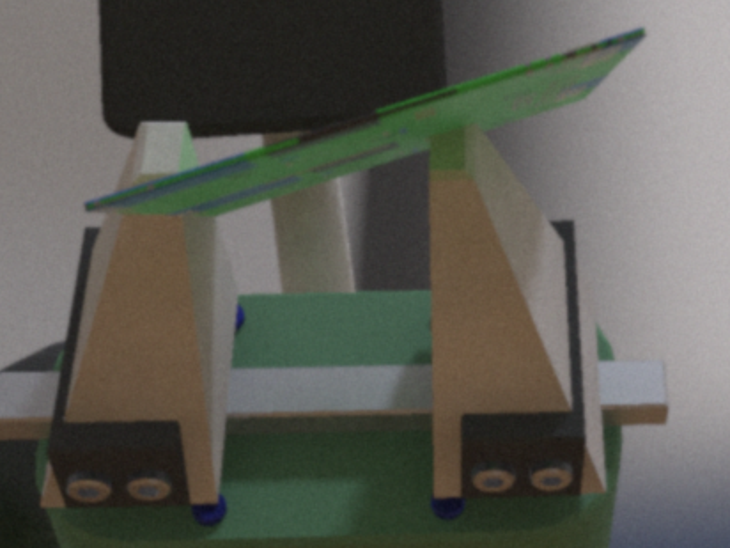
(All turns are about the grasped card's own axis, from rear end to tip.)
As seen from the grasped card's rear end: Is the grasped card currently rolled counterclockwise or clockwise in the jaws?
Clockwise

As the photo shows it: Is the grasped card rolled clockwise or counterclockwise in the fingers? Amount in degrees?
Counterclockwise, 17°

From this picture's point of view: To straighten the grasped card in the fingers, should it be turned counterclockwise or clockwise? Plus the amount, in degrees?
Clockwise, 17°

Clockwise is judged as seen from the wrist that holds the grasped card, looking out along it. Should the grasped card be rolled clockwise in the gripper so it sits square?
No
